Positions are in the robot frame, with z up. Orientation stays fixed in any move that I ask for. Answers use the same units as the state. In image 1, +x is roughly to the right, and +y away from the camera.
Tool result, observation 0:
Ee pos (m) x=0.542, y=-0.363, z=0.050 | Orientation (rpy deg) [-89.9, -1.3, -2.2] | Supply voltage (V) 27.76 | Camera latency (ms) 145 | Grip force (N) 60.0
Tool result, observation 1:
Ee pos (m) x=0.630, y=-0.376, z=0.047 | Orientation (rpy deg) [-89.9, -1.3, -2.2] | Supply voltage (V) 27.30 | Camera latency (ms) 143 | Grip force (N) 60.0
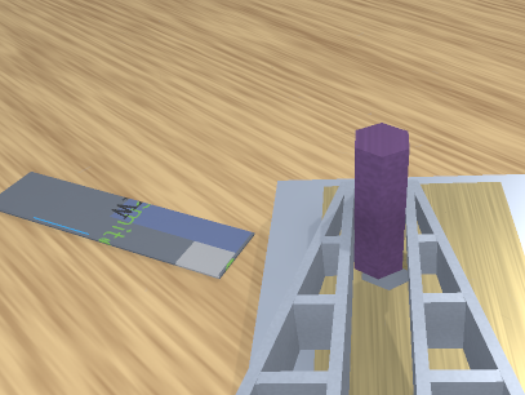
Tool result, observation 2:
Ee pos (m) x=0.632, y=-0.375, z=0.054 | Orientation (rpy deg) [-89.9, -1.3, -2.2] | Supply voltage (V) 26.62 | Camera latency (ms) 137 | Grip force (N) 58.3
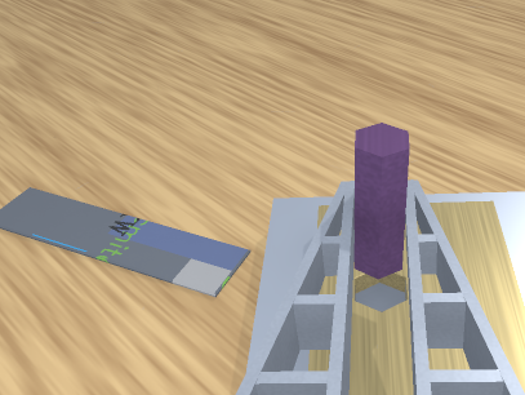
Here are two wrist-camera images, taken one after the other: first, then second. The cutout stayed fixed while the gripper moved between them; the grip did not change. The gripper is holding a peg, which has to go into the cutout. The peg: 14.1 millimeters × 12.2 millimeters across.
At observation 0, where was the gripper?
x=0.542, y=-0.363, z=0.050
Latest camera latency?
137 ms
